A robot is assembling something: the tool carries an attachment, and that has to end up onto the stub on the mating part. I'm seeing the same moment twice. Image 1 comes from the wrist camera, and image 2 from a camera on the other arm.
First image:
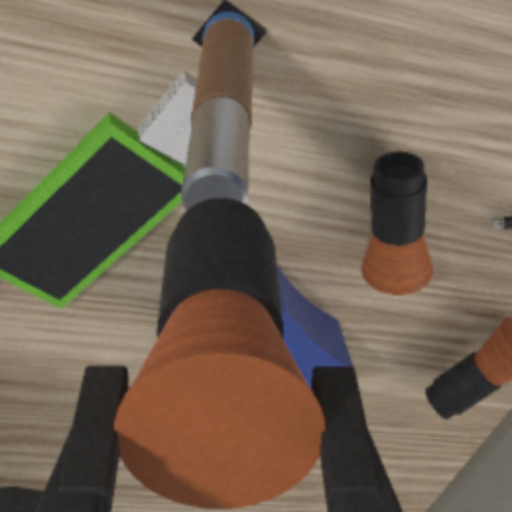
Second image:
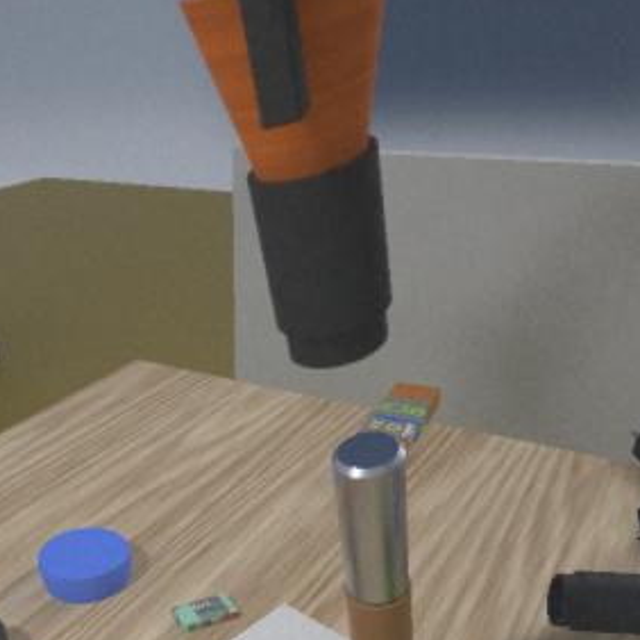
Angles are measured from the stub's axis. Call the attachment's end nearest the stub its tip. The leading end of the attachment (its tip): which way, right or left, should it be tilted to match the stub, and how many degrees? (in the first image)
Right, 2°

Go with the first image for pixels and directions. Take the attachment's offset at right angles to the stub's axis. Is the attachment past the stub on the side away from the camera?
No

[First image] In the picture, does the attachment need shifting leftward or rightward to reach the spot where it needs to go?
It needs shifting leftward.

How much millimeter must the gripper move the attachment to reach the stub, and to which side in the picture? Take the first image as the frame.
3 mm to the left

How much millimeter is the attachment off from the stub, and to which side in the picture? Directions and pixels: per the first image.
3 mm to the right

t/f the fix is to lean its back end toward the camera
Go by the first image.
false

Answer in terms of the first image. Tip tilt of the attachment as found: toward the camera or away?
As found, the tip is tilted 3° away from the camera.

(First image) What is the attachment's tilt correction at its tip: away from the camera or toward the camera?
The tip needs 3° toward the camera.
